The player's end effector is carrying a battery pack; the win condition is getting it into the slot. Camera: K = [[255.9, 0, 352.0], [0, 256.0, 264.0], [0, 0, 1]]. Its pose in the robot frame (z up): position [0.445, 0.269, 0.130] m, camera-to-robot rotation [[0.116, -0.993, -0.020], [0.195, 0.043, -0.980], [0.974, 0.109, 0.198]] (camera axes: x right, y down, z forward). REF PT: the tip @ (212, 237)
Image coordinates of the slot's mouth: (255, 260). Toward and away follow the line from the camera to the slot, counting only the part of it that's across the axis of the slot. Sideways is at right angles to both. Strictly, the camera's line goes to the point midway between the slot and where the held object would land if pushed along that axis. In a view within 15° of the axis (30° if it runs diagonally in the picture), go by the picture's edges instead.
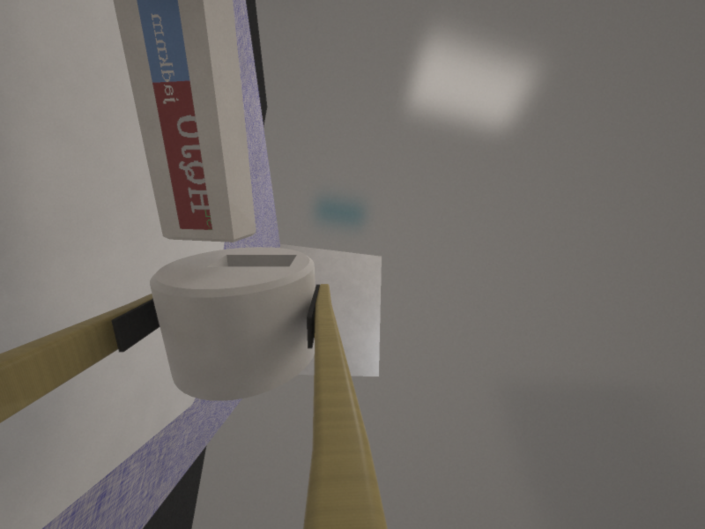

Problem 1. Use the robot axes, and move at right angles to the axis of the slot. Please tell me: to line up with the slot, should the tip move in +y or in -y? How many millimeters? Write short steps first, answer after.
Move right ≈ 16.5 mm, along [0.21, -0.23, 0.95]
Move away from the camera ≈ -8.0 mm, along [0.20, -0.94, -0.27]
y: 16.5 × -0.23 + -8.0 × -0.94 = 3.7 mm
Answer: +y, 3.7 mm
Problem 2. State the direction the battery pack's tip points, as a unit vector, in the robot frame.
[-0.96, -0.25, 0.15]
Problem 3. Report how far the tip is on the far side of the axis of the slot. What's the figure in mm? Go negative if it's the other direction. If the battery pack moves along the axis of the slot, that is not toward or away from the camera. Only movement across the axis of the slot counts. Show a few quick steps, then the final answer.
Tip at (212, 237), slot at (255, 260)
Gap along the axis ≈ 10.3 mm
Pushed straight in, it lands at (215, 259)
Its miss has a component of 4.5 px away from the camera
Scale that way ≈ 0.56 px/mm
Offset = 4.5 / 0.56 = 8.0 mm
Answer: +8.0
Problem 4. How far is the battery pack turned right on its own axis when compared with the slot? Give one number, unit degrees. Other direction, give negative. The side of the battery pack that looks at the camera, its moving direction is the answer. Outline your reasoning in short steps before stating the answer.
Across its tip, its midline runs from (183, 236) to (243, 238)
Matched to the slot, that would run from (178, 237) to (246, 237)
So it's rolled about 11° left
Answer: -11
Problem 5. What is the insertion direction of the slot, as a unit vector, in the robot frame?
[-0.96, -0.25, 0.15]
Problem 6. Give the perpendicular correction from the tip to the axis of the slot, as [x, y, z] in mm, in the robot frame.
[1.9, 3.7, 17.8]
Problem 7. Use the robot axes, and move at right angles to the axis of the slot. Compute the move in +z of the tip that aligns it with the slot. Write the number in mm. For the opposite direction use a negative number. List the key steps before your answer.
Move right ≈ 16.5 mm, along [0.21, -0.23, 0.95]
Move away from the camera ≈ -8.0 mm, along [0.20, -0.94, -0.27]
z: 16.5 × 0.95 + -8.0 × -0.27 = 17.8 mm
Answer: +17.8
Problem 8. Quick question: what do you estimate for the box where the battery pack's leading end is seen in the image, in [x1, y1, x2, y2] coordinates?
[169, 233, 251, 242]
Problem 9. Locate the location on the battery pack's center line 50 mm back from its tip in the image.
(193, 110)
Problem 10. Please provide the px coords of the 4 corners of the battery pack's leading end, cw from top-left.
(169, 239), (194, 233), (251, 235), (233, 242)
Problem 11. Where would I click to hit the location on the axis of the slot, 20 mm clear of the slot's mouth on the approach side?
(251, 216)
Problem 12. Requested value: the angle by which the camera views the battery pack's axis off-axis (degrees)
80°
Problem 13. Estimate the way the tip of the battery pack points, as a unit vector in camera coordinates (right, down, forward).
[-0.01, 0.96, 0.29]
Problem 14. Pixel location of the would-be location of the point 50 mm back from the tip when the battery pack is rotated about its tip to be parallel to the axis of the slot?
(193, 110)
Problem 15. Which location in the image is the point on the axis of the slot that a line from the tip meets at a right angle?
(253, 238)
